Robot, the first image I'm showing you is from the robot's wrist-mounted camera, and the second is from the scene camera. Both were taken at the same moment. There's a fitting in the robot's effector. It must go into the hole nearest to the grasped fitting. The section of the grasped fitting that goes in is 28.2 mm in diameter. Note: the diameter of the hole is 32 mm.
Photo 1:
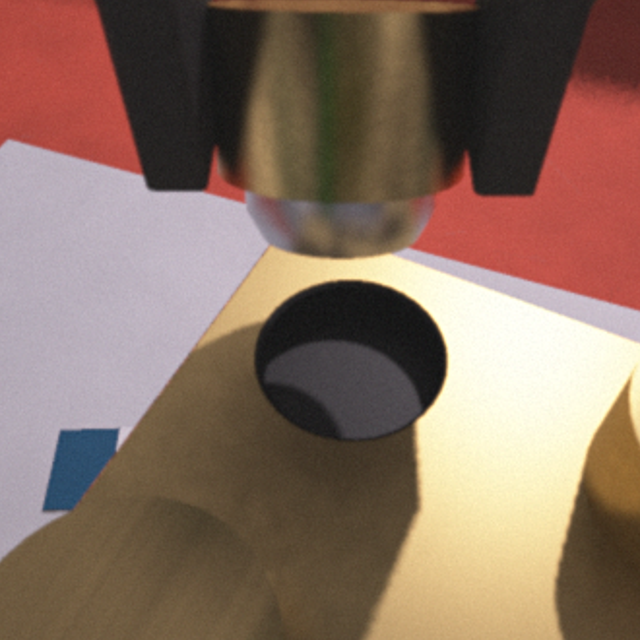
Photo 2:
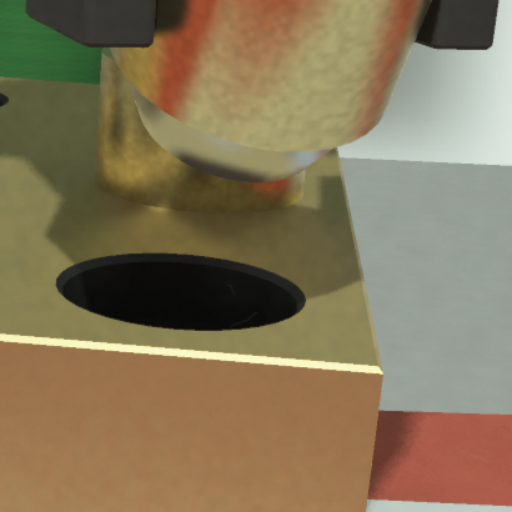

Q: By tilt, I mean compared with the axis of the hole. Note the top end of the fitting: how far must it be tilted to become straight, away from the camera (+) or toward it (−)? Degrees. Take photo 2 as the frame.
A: 25°
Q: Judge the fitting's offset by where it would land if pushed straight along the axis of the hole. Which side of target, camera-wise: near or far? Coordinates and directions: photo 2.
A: Near.
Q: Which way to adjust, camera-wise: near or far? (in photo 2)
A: Far.
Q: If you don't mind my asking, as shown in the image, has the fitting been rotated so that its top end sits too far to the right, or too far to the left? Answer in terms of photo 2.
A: Its top end sits 11° too far to the right.
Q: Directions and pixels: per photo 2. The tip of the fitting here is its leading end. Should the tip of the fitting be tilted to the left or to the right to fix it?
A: The tip should be tilted to the right.
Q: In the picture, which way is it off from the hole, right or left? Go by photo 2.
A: right
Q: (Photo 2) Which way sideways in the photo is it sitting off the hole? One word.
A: right
